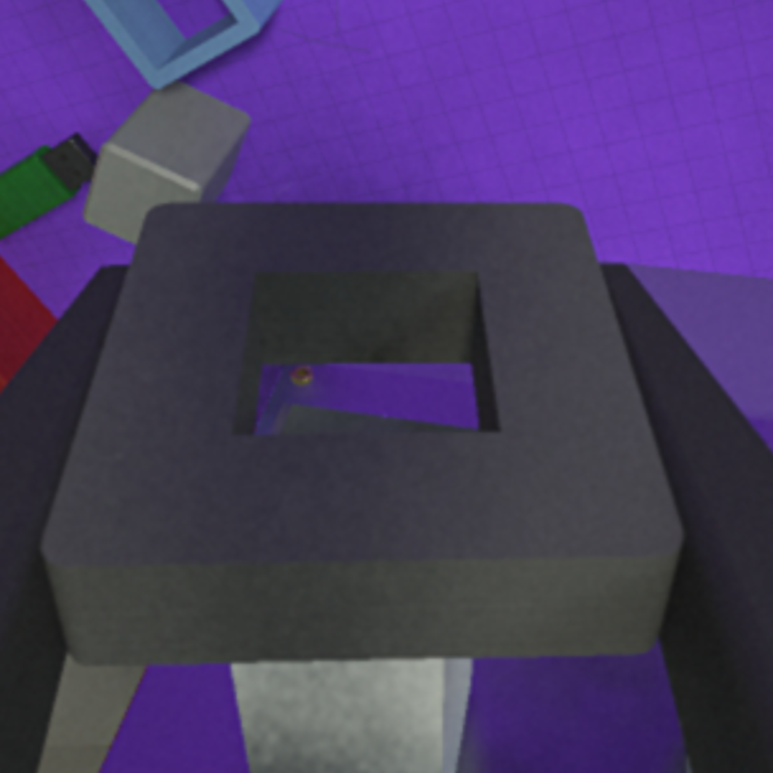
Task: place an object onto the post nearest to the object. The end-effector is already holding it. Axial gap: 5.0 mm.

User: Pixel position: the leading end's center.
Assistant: (367, 440)

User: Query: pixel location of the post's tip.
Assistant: (354, 480)

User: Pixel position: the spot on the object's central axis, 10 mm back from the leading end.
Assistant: (367, 376)

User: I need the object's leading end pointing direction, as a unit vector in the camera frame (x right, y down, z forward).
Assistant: [-0.03, 0.83, 0.55]

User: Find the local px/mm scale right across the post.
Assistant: 8.5

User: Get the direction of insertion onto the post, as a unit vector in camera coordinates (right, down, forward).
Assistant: [0.01, 0.84, 0.55]

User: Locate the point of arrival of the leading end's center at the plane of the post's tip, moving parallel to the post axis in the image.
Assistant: (368, 470)

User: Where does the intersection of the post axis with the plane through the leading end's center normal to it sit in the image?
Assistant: (352, 449)

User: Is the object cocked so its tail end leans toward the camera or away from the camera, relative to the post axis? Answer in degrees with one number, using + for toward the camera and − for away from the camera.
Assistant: 0.6

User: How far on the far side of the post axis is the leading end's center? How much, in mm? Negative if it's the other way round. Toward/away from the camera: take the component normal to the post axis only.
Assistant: 1.3

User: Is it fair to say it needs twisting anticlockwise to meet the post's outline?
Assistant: No

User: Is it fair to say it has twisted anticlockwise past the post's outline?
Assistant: Yes

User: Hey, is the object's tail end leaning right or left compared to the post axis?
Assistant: Right
